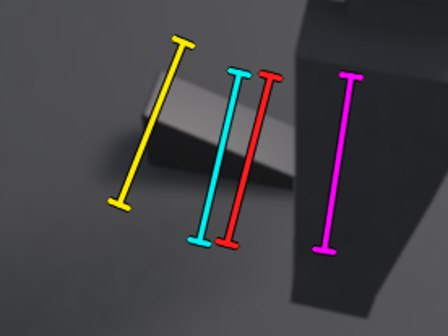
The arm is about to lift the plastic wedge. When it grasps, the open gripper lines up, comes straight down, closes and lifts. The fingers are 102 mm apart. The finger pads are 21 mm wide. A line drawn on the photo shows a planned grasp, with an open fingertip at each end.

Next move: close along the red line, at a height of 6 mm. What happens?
It's held firmly, and lifts cleanly.
